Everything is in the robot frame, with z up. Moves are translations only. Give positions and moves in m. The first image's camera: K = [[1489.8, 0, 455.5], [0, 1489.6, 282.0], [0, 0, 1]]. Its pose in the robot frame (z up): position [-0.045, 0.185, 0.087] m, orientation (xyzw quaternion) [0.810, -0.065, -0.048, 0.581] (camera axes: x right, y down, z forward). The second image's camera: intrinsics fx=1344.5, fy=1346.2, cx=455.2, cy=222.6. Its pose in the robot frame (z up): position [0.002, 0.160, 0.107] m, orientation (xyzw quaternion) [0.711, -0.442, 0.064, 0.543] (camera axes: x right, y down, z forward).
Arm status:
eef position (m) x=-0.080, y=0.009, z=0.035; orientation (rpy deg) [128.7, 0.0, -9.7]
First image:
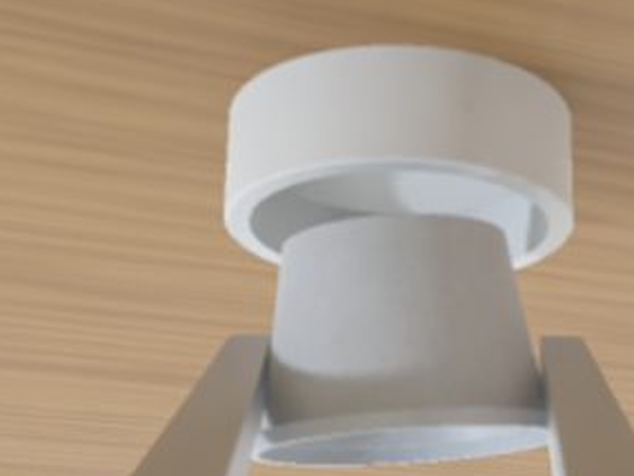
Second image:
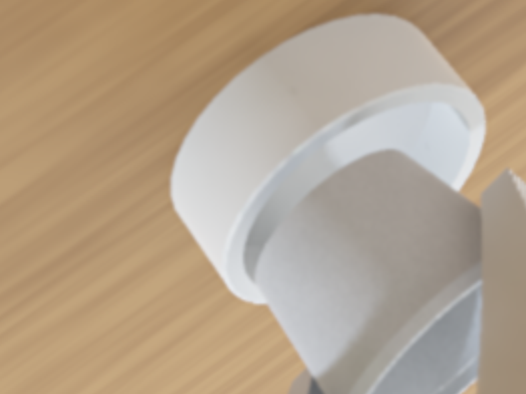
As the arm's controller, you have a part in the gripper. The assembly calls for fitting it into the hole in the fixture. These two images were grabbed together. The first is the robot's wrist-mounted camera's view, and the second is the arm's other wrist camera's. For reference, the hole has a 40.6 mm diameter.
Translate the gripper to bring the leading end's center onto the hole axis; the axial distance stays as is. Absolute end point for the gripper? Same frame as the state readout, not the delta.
x=-0.082, y=-0.006, z=0.035
